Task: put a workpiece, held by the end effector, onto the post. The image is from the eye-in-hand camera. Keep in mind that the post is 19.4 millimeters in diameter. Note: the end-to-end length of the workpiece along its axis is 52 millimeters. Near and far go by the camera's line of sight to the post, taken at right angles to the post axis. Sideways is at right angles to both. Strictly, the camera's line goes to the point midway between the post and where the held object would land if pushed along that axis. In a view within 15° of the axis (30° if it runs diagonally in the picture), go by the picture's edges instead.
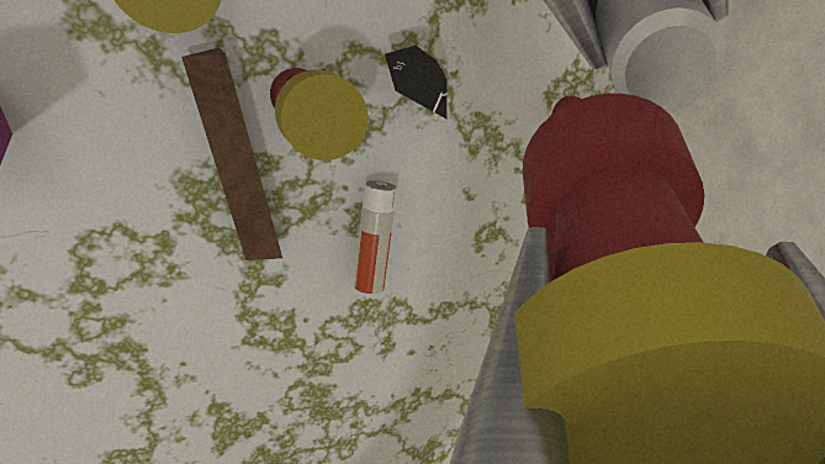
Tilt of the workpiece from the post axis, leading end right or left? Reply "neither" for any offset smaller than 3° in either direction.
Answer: neither
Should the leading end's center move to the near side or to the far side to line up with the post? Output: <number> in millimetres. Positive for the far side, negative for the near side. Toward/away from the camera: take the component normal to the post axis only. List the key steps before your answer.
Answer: Leading end at [602, 164], post at [670, 70]
Gap along the axis ≈ 11.4 mm
Pushed straight on, it lands at [594, 127]
Its miss has a component of 27.3 px to the far side
Scale that way ≈ 4.93 px/mm
Offset = 27.3 / 4.93 = 5.5 mm
Final answer: -5.5
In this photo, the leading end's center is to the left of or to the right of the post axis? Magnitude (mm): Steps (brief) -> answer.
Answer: Leading end at [602, 164], post at [670, 70]
Gap along the axis ≈ 11.4 mm
Pushed straight on, it lands at [594, 127]
Its miss has a component of 90.0 px left
Scale that way ≈ 5.9 px/mm
Offset = 90.0 / 5.9 = 15.3 mm
Final answer: left, 15.3 mm
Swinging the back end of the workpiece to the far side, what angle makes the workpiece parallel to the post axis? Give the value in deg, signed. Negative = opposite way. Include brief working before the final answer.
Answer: Leading end at [602, 164]
50 mm back along its center line: [672, 436]
If it were straight, that would be at [662, 431]
The difference has a component of 7.0 px to the far side
At about 4.76 px/mm, that's 7.0 / 4.76 = 1.5 mm
Its back end leans asin(1.5 / 50) = 2° that way, so its leading end points to the near side
Final answer: -2
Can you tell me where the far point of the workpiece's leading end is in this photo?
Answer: [624, 219]
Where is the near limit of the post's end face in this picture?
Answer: [660, 29]
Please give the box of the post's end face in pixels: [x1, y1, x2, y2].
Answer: [625, 25, 716, 110]
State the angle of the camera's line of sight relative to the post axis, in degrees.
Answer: 31°
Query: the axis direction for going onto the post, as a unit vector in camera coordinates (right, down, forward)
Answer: [-0.03, -0.69, 0.72]
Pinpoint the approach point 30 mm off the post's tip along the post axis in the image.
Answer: [717, 176]
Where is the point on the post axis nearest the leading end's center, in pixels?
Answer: [686, 105]
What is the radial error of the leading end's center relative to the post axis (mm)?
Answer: 16.2 mm
